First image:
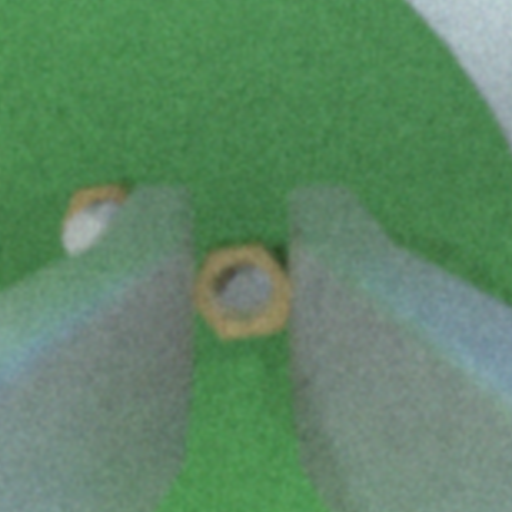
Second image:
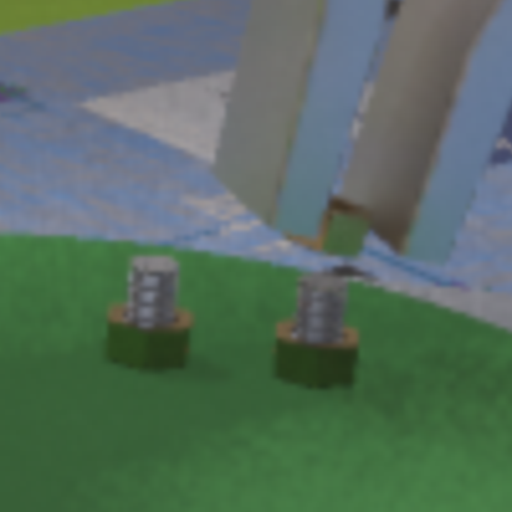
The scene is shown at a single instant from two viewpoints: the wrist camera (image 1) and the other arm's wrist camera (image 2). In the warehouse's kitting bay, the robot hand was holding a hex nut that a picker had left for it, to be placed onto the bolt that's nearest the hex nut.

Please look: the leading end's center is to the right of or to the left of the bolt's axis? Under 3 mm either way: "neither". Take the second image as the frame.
neither
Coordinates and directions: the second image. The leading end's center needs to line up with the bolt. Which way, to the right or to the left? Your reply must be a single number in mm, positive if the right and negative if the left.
1
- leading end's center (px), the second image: (319, 243)
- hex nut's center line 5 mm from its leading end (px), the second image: (332, 204)
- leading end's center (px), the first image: (241, 280)
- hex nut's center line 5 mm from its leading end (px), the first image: (241, 292)
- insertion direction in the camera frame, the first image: [0.21, -0.13, 0.97]
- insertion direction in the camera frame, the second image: [-0.13, 0.96, 0.26]
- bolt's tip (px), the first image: (241, 307)
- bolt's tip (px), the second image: (323, 279)
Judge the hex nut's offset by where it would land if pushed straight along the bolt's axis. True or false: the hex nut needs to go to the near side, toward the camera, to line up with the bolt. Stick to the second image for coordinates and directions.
True
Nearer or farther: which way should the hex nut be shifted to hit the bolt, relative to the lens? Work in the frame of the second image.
Nearer
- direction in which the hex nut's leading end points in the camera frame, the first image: [0.00, -0.14, 0.99]
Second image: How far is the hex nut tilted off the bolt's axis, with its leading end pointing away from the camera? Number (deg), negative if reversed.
-4
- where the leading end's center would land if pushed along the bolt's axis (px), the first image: (247, 273)
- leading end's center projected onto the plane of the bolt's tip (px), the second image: (316, 268)
